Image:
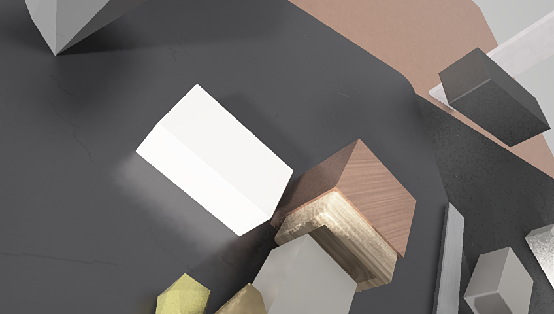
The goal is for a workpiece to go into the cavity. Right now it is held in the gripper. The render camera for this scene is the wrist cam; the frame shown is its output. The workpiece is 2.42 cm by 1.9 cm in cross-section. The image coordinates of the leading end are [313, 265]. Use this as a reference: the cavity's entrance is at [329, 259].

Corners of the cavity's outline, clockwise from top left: [285, 243], [324, 224], [376, 277], [333, 290]
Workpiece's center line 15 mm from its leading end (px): [297, 302]
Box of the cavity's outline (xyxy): [285, 224, 376, 290]
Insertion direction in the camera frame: [0.40, -0.55, 0.73]
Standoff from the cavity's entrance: 3.2 mm
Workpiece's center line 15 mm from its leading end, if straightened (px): [297, 302]
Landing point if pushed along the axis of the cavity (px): [316, 258]
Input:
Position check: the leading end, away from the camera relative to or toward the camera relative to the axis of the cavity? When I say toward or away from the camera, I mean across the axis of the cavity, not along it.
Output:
Away
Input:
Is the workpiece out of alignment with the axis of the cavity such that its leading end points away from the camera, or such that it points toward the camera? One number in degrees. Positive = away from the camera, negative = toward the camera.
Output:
0
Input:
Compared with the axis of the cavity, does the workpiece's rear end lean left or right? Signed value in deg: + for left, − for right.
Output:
0
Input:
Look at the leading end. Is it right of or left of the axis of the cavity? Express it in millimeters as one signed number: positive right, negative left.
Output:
-4.2
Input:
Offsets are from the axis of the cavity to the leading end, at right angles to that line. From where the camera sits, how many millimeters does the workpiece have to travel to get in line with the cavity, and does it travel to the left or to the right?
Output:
4.2 mm, to the right
